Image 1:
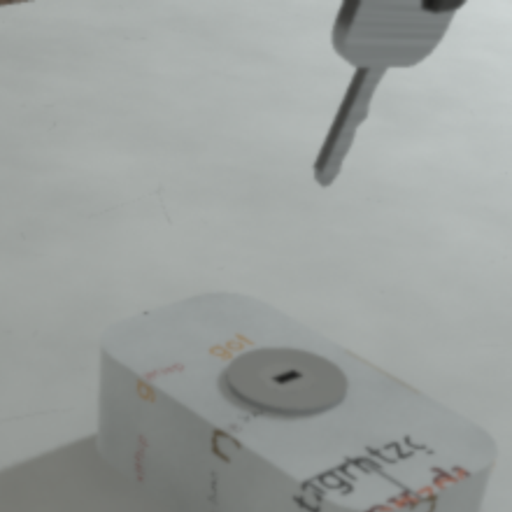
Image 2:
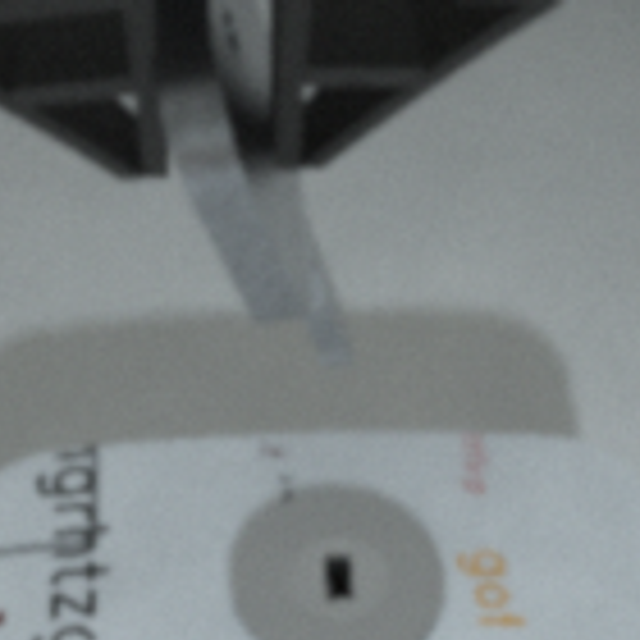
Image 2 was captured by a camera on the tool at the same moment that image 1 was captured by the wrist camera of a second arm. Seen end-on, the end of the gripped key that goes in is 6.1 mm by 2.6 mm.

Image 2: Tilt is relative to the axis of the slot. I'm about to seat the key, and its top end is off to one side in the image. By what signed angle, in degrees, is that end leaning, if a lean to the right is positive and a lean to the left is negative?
-12°
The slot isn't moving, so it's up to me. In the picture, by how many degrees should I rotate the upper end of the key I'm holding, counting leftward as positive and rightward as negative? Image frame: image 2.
-12°
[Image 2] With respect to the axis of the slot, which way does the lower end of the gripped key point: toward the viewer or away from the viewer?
Away
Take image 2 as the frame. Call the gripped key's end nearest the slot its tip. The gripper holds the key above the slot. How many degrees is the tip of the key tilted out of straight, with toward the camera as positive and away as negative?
-11°
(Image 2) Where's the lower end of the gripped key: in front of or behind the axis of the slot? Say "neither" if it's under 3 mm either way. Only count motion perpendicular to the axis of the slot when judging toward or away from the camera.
neither
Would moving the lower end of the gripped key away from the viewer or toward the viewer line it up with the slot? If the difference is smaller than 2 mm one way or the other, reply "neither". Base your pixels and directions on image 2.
neither
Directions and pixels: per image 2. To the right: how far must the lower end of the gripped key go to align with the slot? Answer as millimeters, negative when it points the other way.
2
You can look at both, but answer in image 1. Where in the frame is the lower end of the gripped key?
(321, 182)
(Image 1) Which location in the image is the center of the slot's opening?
(287, 377)
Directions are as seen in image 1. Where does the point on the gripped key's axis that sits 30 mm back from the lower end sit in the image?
(390, 30)
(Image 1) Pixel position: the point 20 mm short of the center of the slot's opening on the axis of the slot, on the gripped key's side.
(298, 290)
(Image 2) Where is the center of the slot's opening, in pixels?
(338, 577)
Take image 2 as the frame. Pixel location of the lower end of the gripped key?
(339, 359)
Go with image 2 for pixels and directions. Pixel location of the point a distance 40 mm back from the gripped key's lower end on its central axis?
(229, 95)
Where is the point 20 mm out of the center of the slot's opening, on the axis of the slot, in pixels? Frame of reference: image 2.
(347, 486)
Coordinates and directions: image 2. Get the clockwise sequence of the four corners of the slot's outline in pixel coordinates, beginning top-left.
(323, 555), (350, 554), (353, 599), (326, 600)
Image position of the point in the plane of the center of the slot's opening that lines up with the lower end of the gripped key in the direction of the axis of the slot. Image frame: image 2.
(323, 579)
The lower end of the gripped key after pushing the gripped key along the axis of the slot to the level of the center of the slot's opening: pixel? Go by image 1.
(294, 380)
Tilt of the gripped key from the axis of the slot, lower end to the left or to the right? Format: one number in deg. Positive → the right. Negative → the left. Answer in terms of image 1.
-16
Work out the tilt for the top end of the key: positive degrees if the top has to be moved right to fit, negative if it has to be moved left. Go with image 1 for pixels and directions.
-16°
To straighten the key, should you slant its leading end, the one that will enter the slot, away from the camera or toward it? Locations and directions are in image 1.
toward
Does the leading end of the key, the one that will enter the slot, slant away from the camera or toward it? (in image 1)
away
